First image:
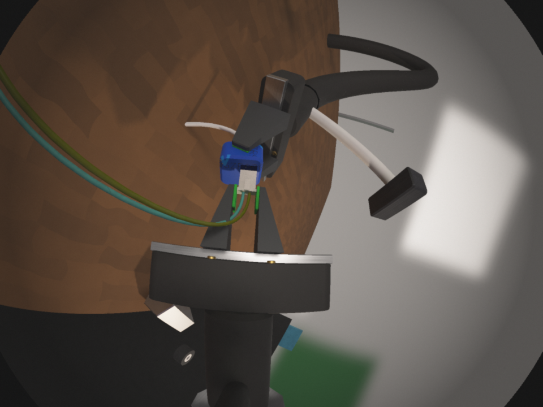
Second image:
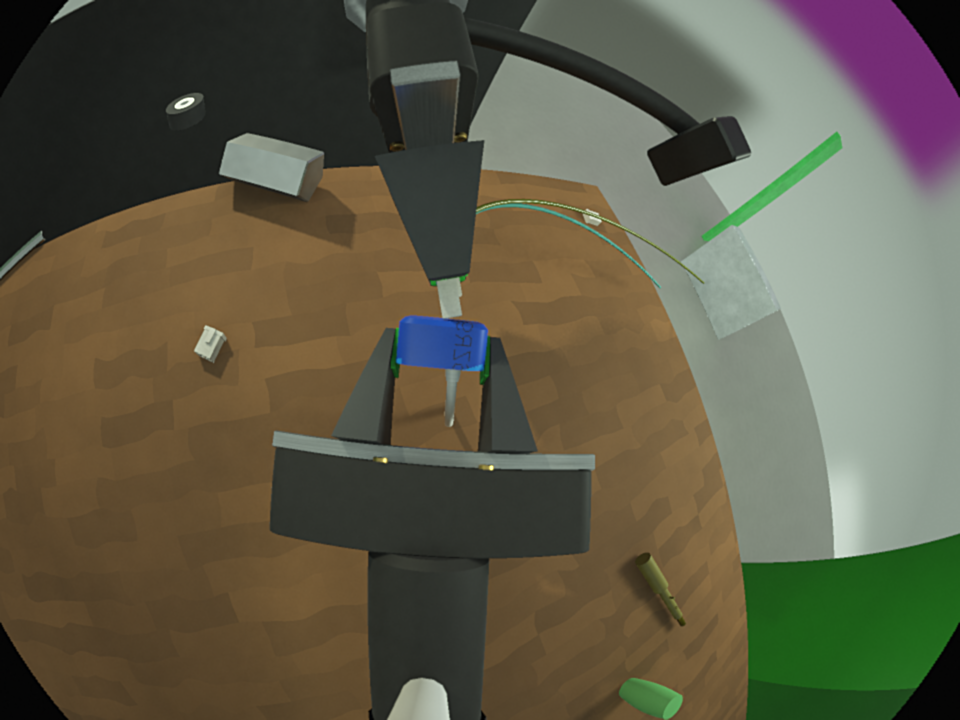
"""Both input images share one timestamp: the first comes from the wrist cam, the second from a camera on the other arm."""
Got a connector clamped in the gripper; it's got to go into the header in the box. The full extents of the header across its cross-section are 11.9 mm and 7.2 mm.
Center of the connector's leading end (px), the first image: [248, 172]
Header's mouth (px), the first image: [248, 168]
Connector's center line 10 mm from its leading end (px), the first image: [247, 185]
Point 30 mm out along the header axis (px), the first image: [247, 204]
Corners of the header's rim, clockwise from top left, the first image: [240, 164], [257, 166], [256, 173], [240, 171]
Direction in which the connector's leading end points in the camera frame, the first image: [0.04, -0.95, 0.32]
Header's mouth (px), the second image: [458, 321]
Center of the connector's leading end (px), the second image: [452, 317]
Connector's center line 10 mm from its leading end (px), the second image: [447, 290]
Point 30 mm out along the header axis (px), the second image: [466, 239]
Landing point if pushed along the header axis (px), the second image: [451, 320]
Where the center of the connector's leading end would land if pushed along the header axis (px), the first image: [248, 171]
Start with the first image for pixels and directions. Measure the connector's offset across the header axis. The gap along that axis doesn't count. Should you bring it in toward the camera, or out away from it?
In toward the camera
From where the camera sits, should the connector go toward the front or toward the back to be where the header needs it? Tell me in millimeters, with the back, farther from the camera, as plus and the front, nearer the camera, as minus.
-2.3 mm
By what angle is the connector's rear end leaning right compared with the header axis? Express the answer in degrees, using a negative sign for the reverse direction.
-3
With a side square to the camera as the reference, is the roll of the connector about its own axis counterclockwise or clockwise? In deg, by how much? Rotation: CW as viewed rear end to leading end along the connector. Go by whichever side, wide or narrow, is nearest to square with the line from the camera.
0°
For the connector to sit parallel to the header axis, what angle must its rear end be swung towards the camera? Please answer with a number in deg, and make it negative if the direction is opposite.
15
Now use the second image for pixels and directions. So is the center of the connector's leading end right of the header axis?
No
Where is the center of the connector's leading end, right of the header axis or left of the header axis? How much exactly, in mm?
2.3 mm left
